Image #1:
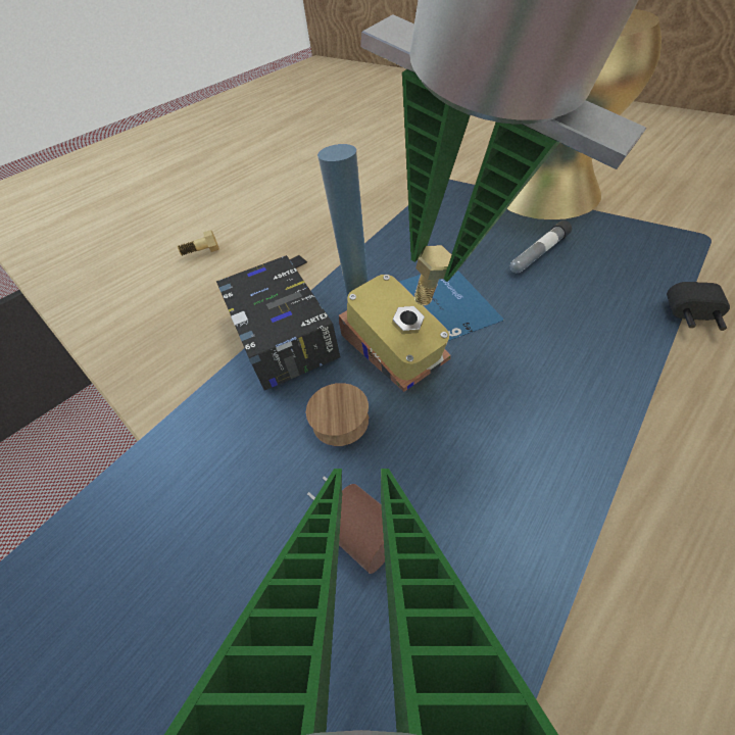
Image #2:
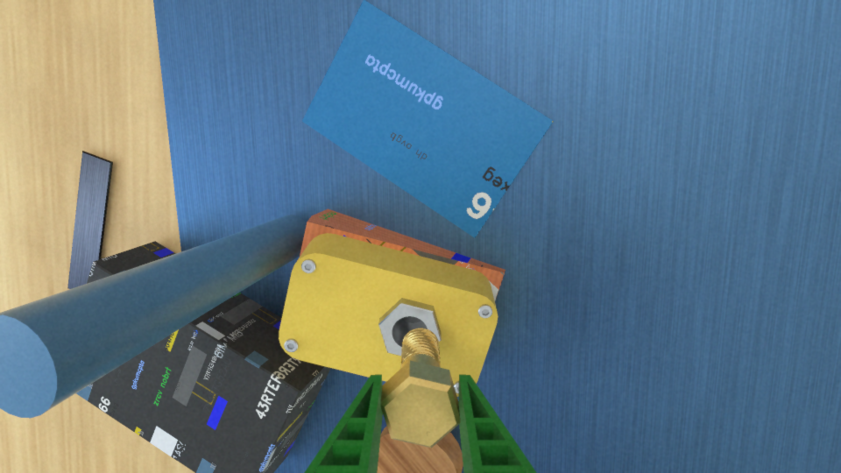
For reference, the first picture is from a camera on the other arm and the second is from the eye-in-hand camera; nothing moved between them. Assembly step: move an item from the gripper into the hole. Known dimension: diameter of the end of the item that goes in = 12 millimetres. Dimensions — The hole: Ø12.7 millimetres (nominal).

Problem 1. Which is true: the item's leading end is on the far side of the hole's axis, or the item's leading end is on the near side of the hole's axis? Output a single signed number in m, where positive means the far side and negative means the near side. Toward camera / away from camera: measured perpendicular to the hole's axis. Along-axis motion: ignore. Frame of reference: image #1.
0.0035
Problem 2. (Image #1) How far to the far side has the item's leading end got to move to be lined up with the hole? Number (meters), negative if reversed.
-0.0035
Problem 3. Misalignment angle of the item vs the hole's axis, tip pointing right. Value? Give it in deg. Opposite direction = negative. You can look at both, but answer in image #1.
-2
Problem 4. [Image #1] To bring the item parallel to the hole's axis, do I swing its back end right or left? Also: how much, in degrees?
2° left
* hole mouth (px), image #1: [408, 317]
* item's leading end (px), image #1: [422, 298]
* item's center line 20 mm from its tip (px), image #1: [429, 278]
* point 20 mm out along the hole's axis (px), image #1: [412, 299]
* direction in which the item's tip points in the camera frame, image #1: [-0.08, 0.47, 0.88]
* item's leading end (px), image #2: [420, 344]
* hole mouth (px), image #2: [409, 332]
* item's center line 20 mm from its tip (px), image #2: [420, 376]
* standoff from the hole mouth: 0.0190 m
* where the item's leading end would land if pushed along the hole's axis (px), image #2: [422, 318]
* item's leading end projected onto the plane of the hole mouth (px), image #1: [418, 315]
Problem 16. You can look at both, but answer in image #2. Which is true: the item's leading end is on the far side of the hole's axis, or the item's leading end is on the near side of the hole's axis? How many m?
0.0059 m to the near side
